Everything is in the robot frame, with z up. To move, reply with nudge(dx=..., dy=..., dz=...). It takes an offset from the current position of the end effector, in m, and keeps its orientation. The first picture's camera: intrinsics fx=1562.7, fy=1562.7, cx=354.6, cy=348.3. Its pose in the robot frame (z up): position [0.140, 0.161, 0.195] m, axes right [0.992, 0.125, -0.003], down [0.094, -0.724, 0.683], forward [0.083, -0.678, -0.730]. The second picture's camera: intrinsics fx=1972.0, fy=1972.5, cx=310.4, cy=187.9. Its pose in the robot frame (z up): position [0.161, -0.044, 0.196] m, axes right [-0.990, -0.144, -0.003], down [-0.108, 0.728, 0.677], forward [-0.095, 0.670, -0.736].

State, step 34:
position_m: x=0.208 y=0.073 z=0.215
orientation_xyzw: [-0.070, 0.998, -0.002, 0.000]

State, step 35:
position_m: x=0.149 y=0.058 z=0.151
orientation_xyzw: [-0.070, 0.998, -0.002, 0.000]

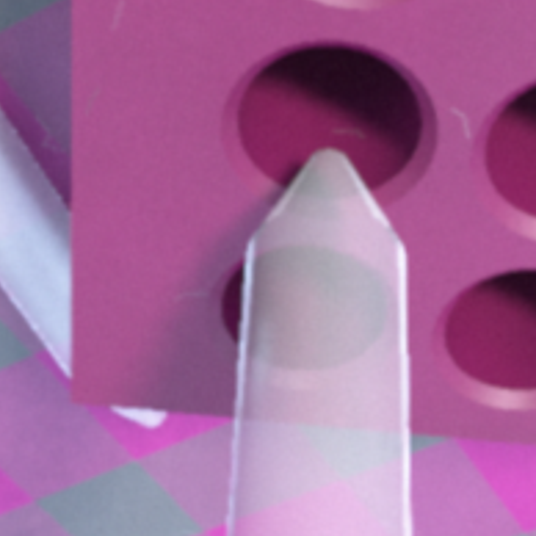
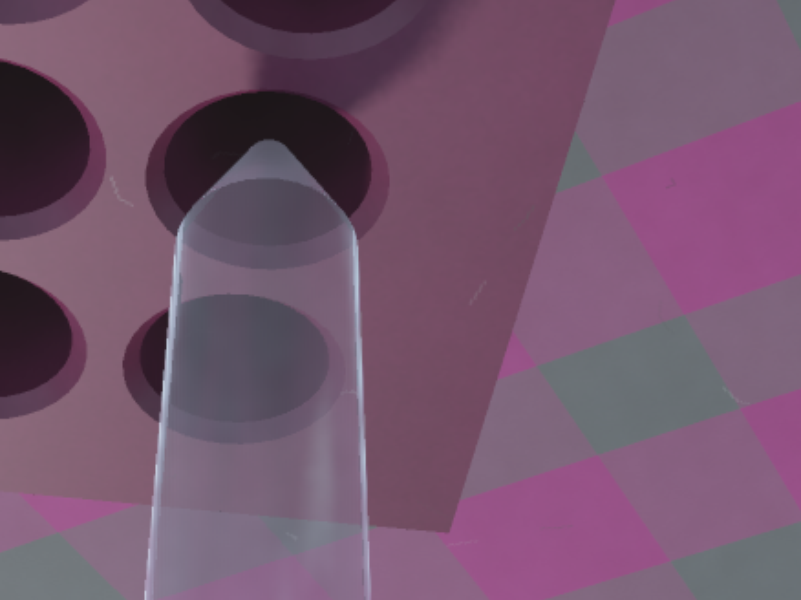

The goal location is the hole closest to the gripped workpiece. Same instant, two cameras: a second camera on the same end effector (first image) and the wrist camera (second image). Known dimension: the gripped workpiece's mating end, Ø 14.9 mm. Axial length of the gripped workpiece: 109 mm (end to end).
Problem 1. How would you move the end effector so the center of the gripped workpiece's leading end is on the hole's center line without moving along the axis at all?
nudge(dx=0.000, dy=0.003, dz=0.000)
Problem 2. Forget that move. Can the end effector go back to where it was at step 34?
nudge(dx=0.059, dy=0.015, dz=0.064)
